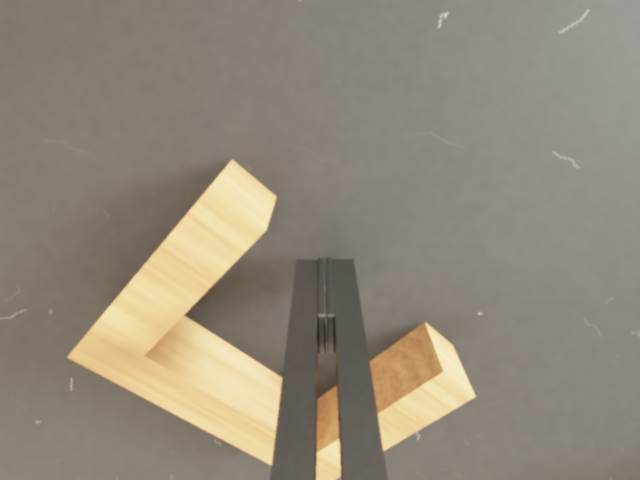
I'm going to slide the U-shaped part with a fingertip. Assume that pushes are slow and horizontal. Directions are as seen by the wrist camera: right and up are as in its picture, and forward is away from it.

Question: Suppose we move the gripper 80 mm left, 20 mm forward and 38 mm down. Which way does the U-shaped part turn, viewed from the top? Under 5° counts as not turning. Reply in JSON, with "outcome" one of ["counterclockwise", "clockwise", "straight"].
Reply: {"outcome": "counterclockwise"}

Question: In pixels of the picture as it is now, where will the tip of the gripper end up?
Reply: (117, 367)

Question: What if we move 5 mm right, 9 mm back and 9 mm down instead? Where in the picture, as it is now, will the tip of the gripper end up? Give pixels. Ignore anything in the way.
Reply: (341, 307)
